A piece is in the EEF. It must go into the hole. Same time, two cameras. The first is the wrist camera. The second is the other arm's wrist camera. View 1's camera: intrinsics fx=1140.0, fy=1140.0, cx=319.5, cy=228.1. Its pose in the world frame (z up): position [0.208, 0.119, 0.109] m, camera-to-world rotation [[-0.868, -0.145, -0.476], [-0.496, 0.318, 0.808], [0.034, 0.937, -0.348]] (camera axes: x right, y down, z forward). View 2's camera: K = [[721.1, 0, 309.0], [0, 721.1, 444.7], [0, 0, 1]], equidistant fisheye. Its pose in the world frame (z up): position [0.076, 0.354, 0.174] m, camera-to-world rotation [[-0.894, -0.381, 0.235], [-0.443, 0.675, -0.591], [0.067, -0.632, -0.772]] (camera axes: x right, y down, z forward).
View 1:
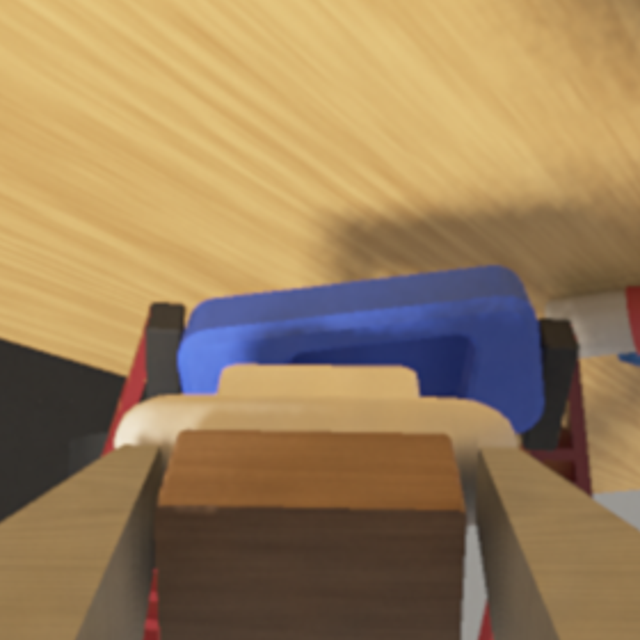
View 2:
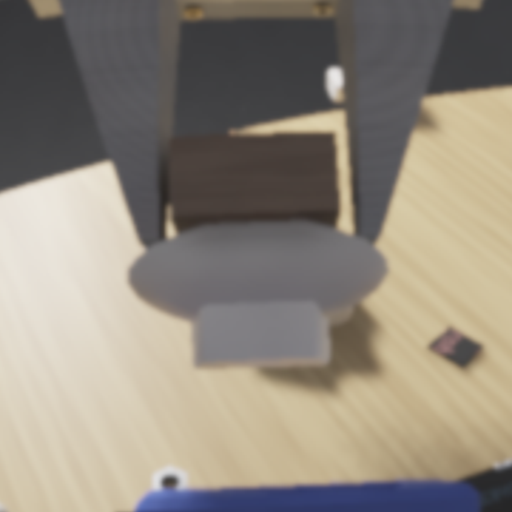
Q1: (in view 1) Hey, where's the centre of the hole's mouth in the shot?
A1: (384, 385)
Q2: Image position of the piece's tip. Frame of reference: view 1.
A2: (318, 399)
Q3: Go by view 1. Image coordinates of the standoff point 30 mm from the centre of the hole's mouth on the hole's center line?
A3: (394, 479)
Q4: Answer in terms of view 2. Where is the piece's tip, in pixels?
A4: (260, 363)
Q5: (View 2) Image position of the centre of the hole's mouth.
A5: (324, 487)
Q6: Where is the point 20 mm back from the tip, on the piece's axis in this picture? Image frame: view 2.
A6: (257, 266)
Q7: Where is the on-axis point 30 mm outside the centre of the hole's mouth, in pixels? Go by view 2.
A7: (319, 325)
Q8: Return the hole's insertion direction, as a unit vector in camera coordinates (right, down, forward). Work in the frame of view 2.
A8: [0.03, 1.00, 0.01]
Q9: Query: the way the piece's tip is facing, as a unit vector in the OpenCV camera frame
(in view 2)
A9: [0.05, 1.00, -0.02]
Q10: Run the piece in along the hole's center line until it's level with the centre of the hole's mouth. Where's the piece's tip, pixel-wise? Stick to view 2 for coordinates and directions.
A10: (264, 485)
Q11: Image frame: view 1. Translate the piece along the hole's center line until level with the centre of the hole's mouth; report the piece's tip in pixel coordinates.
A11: (319, 331)
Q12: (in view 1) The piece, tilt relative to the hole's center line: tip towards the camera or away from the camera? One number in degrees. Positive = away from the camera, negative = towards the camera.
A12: 2
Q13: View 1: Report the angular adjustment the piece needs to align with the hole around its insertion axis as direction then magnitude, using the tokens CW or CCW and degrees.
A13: CCW 8
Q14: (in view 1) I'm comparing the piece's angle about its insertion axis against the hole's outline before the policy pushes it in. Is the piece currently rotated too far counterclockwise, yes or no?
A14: No.
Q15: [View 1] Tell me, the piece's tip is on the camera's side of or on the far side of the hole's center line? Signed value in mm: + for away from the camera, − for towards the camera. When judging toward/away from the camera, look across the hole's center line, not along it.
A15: -11
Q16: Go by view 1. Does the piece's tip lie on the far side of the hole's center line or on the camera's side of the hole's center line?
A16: Camera's side
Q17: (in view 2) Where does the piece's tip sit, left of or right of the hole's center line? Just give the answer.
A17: Left
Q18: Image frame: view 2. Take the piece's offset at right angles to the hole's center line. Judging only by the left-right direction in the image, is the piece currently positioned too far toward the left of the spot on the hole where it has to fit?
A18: Yes
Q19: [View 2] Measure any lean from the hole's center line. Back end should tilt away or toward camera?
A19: toward
